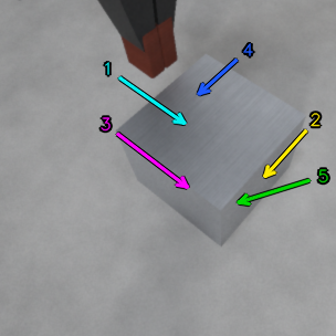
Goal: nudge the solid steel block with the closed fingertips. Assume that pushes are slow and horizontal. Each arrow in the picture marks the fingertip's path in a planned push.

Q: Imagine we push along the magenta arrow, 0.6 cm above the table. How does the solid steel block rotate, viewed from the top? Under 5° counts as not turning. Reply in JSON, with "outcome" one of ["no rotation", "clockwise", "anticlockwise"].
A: {"outcome": "anticlockwise"}
